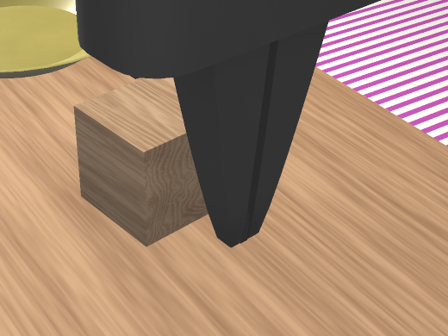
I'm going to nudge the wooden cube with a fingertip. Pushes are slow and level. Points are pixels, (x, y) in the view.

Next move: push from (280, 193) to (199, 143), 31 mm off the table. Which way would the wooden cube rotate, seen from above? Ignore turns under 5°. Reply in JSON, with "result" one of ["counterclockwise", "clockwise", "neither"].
{"result": "counterclockwise"}
